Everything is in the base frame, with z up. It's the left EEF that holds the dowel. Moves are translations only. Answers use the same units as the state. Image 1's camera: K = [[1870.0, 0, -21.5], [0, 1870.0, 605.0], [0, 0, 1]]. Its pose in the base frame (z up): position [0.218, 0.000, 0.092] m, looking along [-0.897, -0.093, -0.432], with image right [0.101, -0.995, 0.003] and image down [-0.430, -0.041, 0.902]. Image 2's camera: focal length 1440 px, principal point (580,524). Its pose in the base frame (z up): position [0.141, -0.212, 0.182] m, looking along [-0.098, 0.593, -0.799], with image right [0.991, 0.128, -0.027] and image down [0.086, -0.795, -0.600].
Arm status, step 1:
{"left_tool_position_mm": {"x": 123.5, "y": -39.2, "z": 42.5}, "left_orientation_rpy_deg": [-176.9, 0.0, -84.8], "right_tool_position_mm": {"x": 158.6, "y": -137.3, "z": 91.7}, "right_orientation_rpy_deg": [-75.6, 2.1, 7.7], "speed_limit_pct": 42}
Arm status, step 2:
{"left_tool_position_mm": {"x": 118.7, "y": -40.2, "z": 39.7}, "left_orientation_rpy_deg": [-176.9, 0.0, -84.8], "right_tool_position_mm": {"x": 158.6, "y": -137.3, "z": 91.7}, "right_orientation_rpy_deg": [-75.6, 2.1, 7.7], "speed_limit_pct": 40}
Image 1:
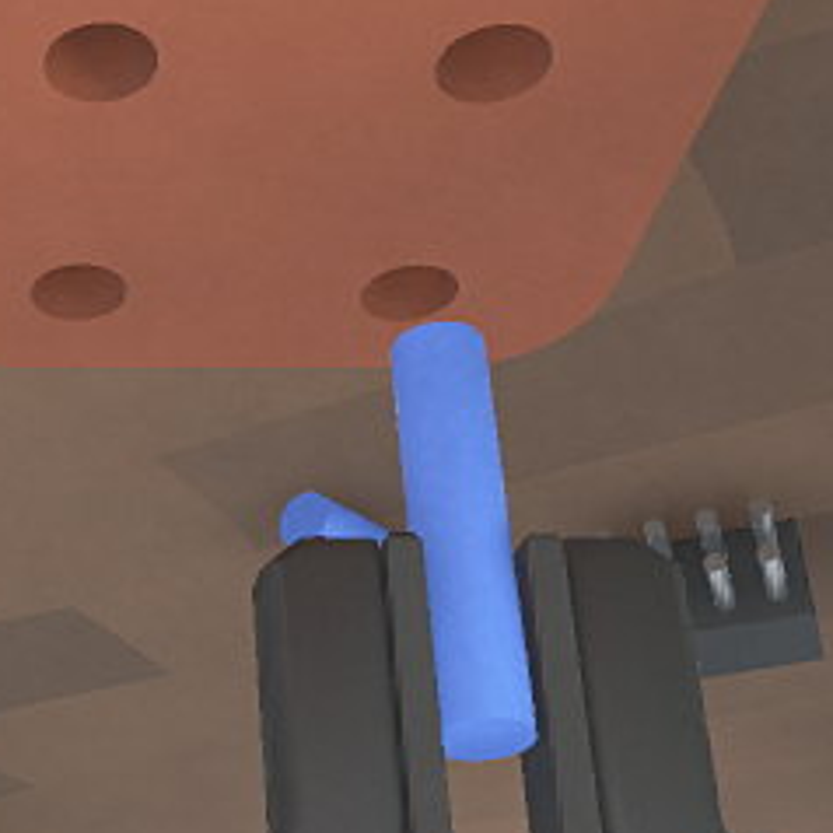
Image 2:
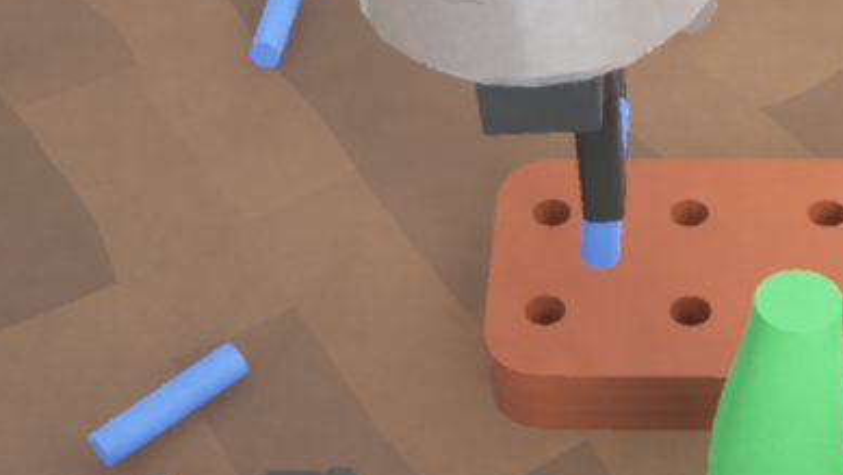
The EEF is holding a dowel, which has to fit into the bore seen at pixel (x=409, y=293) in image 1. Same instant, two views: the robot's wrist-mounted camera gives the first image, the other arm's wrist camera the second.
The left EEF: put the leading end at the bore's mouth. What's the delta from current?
{"x": -9.1, "y": -2.1, "z": -10.9}

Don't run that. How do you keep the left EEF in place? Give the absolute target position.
{"x": 118.7, "y": -40.2, "z": 39.7}

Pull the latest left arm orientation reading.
[-176.9, 0.0, -84.8]
